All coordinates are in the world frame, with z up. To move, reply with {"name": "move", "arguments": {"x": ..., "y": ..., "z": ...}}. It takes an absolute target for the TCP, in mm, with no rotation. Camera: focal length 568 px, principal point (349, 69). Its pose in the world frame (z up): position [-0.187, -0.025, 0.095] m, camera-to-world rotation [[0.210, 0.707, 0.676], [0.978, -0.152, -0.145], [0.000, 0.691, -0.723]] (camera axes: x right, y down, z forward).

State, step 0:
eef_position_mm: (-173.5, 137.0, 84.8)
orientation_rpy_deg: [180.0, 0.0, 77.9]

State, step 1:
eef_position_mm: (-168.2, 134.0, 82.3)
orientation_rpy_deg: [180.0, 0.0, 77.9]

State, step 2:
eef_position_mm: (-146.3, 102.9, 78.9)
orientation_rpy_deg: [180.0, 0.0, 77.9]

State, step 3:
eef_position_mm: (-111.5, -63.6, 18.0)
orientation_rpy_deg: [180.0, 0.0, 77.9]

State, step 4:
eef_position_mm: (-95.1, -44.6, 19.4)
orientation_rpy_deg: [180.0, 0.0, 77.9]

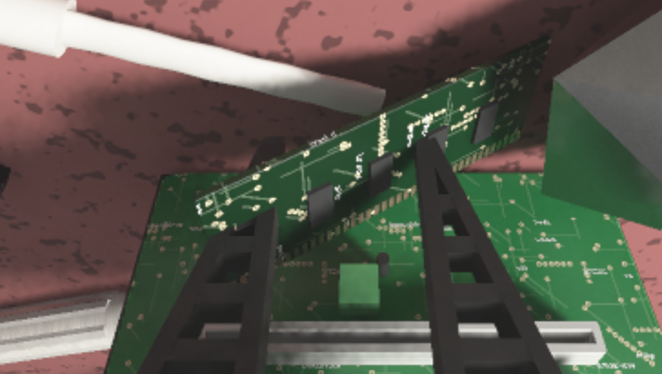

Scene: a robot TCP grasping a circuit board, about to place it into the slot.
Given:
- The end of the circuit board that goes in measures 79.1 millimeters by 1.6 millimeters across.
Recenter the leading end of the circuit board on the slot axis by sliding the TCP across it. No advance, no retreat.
{"name": "move", "arguments": {"x": -94.8, "y": -43.1, "z": 45.4}}

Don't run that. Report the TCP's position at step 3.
(-111.5, -63.6, 18.0)
